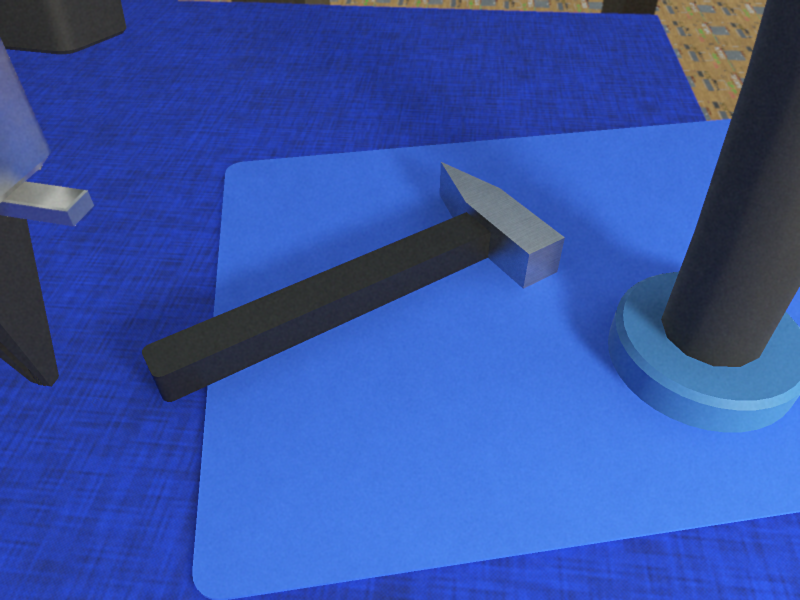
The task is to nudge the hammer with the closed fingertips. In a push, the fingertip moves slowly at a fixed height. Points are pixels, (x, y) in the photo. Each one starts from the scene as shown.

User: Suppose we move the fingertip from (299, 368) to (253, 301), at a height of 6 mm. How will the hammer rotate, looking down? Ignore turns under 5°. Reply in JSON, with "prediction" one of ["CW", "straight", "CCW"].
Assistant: {"prediction": "CW"}

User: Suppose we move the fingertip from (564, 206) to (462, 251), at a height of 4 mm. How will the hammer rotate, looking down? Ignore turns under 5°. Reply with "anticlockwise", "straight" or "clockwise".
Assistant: straight

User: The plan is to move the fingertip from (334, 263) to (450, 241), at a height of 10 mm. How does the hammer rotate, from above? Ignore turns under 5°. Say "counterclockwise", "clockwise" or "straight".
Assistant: counterclockwise

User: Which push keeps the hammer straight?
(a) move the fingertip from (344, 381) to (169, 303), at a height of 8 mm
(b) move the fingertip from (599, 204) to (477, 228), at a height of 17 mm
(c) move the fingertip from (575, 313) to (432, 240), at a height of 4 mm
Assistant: (b)

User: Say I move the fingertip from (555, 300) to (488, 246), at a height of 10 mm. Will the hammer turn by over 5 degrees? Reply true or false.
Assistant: false

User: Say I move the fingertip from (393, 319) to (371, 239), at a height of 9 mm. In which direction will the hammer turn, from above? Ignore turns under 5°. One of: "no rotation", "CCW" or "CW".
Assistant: CW

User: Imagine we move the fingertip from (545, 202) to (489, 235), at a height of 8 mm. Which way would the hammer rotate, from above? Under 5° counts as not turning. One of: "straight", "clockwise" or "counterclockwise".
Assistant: straight

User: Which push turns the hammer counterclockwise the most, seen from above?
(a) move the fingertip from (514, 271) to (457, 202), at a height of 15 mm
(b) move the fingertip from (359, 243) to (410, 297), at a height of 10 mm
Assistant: (b)

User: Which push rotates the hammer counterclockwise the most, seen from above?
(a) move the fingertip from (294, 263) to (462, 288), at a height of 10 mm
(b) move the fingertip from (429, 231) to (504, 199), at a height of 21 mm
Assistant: (a)
